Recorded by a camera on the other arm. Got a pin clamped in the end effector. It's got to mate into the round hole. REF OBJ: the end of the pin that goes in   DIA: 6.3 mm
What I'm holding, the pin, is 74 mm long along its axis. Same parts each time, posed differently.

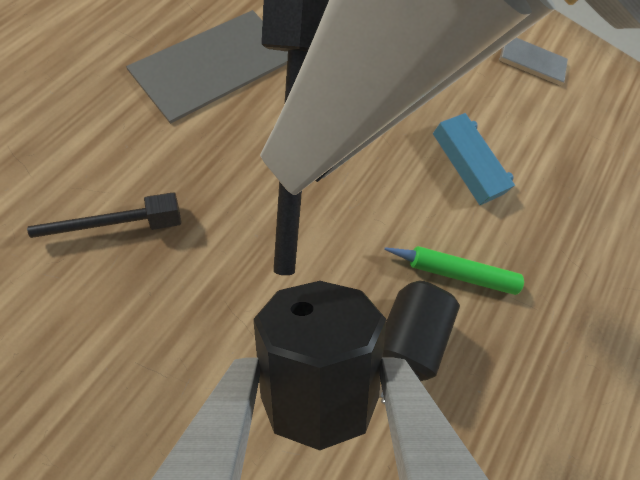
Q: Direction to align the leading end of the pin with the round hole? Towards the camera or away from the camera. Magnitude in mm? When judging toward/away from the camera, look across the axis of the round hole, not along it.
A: 3.9 mm towards
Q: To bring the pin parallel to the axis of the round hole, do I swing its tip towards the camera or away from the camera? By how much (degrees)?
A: 8° away
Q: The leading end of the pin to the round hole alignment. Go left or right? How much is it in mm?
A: 4.8 mm right
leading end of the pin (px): (284,271)
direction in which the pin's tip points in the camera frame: [-0.10, 0.93, 0.35]

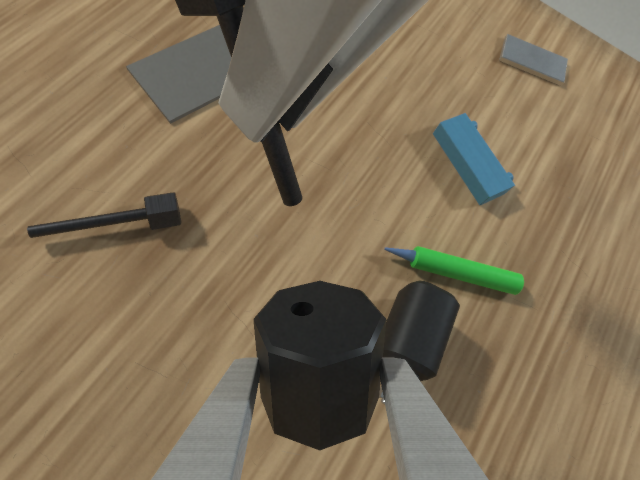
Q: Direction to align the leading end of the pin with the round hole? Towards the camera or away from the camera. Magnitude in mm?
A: 22.3 mm towards
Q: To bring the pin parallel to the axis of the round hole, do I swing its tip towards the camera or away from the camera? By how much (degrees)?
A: 17° towards
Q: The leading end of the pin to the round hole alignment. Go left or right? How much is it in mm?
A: 1.9 mm right
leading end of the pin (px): (292,199)
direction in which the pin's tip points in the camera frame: [0.20, 0.66, 0.72]

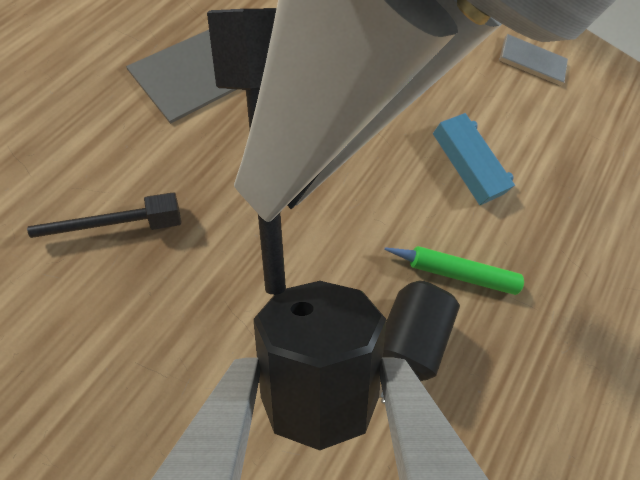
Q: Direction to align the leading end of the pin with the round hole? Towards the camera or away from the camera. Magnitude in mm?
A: 6.4 mm towards
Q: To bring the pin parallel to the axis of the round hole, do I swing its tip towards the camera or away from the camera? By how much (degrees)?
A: 3° away
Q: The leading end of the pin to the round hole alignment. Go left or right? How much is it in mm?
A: 7.6 mm right
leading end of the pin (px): (275,289)
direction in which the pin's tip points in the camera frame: [0.03, 0.89, 0.45]

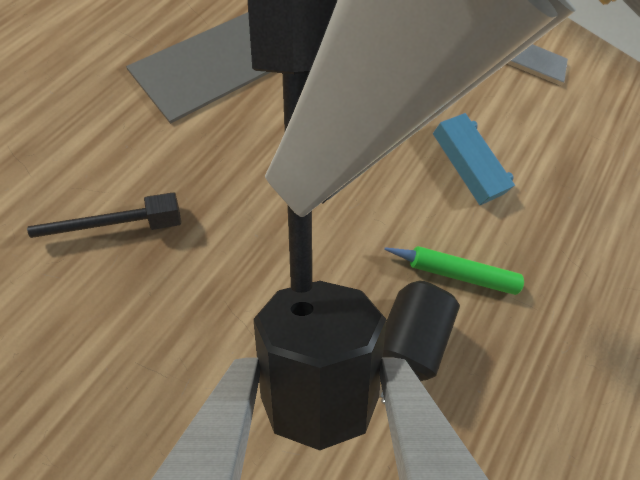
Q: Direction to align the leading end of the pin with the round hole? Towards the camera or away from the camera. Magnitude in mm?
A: 0.0 mm
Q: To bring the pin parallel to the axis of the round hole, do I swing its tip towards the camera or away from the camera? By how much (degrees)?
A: 0°
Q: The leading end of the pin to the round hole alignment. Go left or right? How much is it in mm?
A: 0.0 mm
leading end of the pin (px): (301,286)
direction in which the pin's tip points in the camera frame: [0.00, 0.87, 0.49]

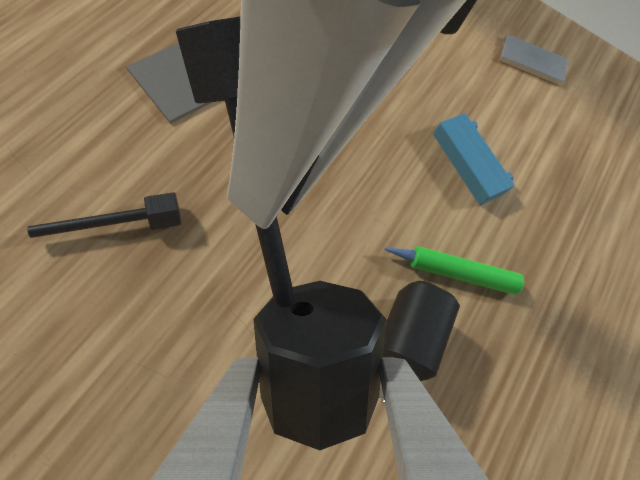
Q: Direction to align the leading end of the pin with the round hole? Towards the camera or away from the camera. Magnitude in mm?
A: 4.1 mm towards
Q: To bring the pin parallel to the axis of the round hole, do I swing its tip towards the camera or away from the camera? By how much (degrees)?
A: 5° away
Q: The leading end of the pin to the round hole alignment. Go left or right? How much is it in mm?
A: 5.2 mm right
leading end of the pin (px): (284,296)
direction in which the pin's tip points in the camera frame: [0.16, 0.89, 0.42]

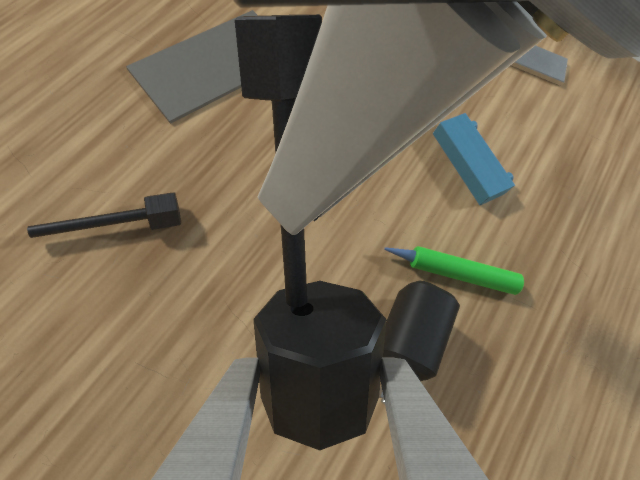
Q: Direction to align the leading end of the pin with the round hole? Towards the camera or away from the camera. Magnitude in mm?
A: 1.2 mm towards
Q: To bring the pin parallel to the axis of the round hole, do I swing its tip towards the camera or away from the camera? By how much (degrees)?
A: 1° away
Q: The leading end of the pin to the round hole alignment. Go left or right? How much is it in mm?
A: 1.5 mm right
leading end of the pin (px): (296,300)
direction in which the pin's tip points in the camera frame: [0.02, 0.88, 0.47]

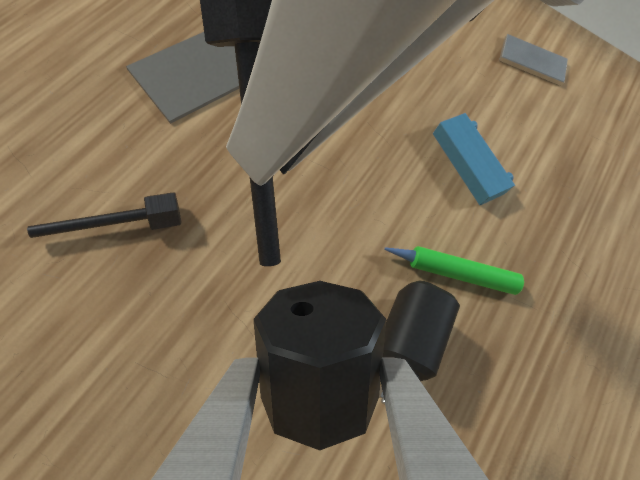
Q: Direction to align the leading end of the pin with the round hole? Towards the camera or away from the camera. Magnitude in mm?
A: 6.9 mm towards
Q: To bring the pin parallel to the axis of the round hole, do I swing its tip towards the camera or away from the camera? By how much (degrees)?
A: 9° away
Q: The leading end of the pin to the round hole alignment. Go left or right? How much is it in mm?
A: 8.7 mm right
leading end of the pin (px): (270,262)
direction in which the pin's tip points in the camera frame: [0.06, 0.93, 0.35]

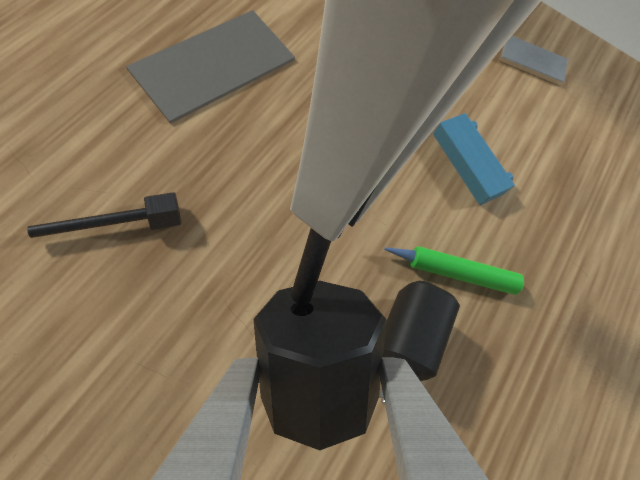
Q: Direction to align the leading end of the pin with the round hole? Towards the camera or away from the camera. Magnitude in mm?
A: 2.4 mm towards
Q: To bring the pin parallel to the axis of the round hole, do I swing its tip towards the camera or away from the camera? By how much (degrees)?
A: 10° towards
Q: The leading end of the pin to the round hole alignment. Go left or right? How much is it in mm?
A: 0.2 mm right
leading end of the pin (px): (301,296)
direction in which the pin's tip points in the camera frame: [-0.24, 0.75, 0.61]
